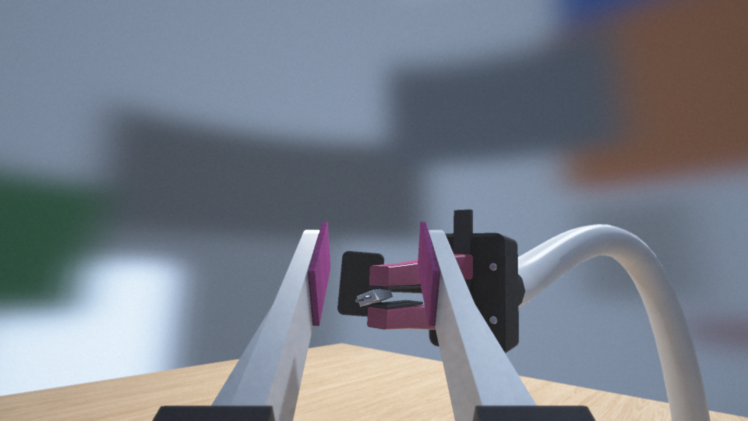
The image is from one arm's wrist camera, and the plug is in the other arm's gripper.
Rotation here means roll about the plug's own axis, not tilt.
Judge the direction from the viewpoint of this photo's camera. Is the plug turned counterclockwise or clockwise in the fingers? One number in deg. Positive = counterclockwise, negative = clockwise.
23

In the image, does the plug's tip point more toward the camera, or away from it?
Toward

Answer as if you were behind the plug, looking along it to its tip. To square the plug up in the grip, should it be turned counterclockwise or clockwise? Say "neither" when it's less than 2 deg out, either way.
Counterclockwise
